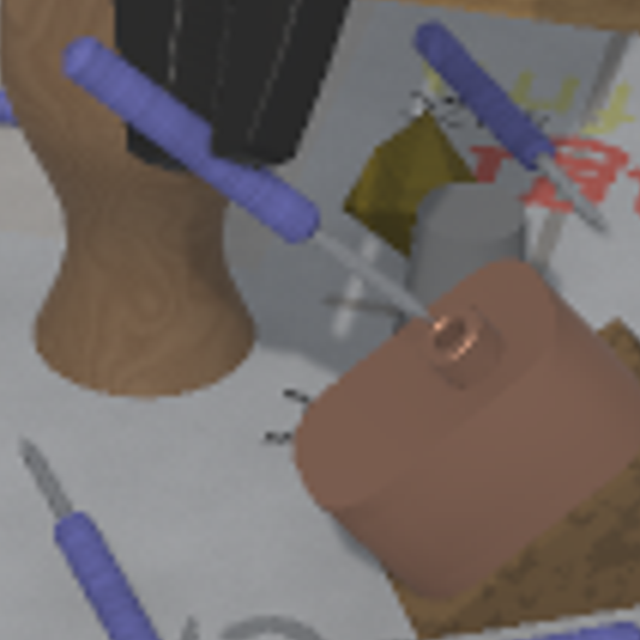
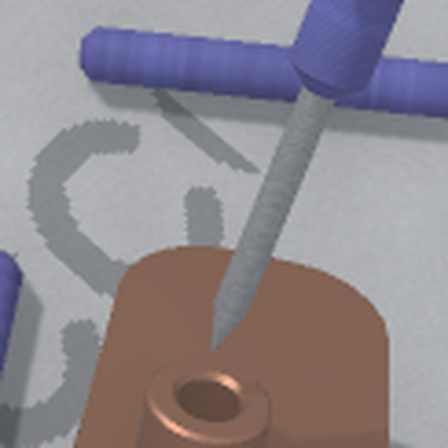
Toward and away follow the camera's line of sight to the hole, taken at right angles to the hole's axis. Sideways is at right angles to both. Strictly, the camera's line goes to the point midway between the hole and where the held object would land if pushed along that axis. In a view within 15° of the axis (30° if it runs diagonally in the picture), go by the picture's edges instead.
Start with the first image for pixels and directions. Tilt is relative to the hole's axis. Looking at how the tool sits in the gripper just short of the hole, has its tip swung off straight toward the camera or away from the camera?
Its tip has swung 12° toward the camera.
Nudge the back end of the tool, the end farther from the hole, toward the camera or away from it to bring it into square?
Toward the camera
